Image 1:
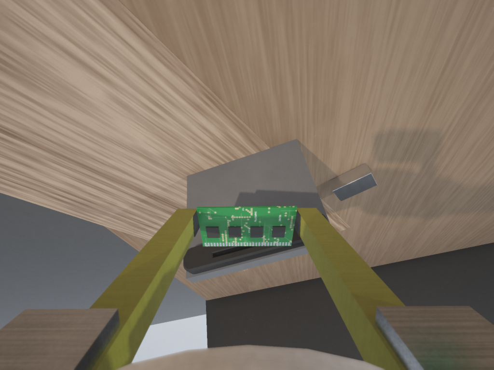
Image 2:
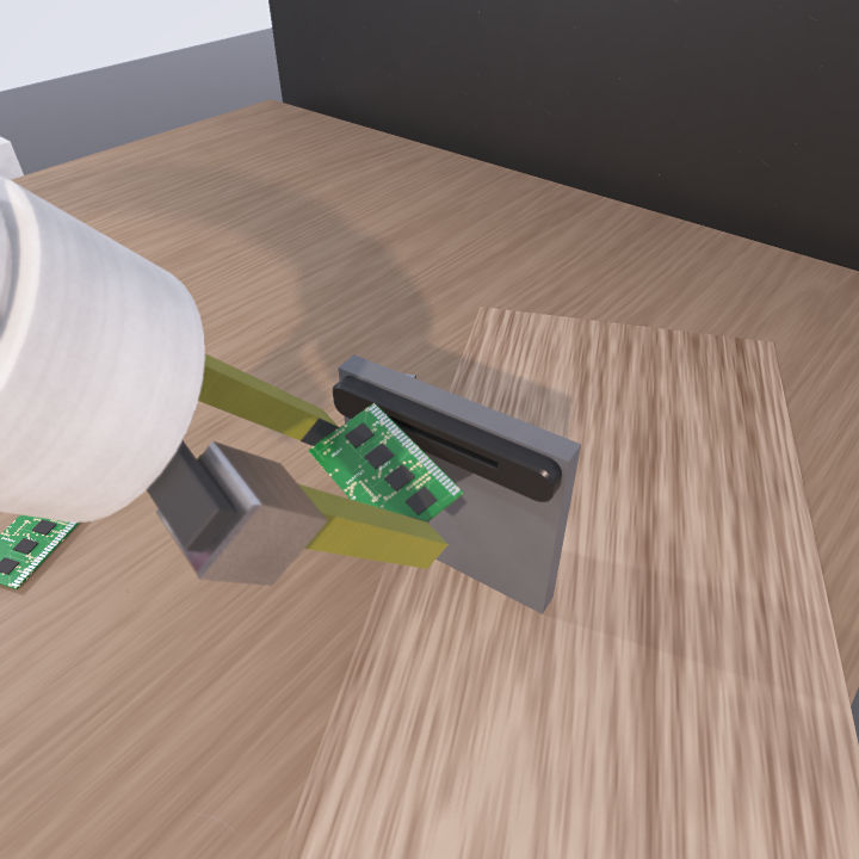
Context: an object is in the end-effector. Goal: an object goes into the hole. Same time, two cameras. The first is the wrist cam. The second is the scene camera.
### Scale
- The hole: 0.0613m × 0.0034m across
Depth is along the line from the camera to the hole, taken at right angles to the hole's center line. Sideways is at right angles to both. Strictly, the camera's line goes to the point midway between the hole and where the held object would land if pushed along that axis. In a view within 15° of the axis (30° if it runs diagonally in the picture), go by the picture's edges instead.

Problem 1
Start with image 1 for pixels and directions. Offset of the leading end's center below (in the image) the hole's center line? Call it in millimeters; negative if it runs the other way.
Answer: 6
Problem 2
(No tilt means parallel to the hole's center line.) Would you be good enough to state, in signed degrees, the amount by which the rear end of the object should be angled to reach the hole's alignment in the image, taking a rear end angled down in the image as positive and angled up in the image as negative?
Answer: +16.6°
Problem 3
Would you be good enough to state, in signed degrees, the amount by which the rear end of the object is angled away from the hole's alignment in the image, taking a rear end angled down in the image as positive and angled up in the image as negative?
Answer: -16.6°
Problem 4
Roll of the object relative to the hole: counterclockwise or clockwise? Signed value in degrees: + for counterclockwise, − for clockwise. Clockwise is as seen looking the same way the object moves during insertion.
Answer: -5.4
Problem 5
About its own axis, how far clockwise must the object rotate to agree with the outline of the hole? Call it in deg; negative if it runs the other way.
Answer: -5.4
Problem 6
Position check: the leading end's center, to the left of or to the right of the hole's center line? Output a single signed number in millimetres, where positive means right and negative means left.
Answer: 1
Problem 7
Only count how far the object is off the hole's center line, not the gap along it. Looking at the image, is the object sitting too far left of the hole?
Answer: No
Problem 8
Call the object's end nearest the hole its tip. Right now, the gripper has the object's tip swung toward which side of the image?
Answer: Left
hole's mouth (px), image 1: [250, 244]
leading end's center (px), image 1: [247, 245]
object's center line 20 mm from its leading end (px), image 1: [246, 225]
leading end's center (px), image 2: [416, 446]
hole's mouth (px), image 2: [434, 439]
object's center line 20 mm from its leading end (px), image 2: [378, 474]
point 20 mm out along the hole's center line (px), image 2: [408, 466]
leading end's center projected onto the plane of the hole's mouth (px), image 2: [433, 428]
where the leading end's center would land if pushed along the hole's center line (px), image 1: [252, 251]
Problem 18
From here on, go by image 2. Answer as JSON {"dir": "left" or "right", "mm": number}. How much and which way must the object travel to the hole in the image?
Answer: {"dir": "right", "mm": 3}
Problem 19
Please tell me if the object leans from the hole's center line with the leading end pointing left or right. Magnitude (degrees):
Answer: right, 8.8°
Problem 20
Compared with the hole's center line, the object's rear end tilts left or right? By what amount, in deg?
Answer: left, 8.8°
